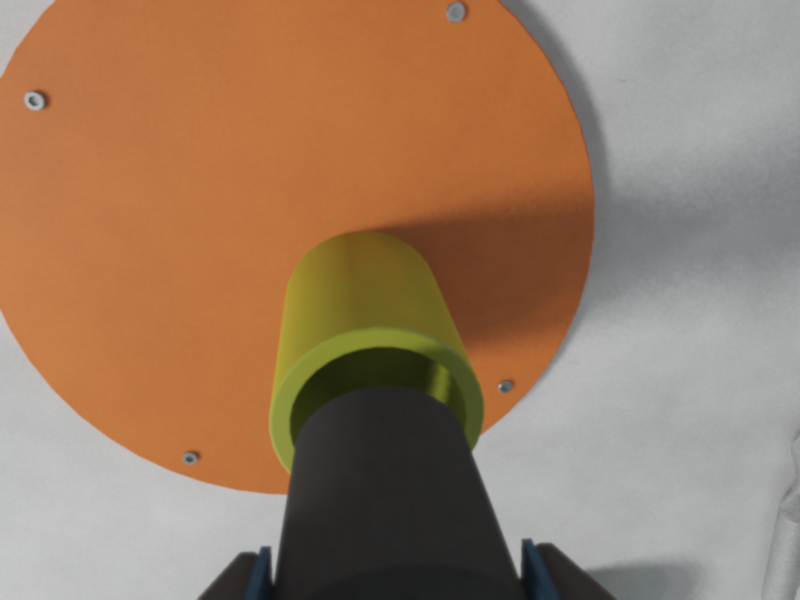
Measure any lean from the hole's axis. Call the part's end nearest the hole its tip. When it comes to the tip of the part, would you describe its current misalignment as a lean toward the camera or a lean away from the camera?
Toward

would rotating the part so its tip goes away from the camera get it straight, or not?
yes

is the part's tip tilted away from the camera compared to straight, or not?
no
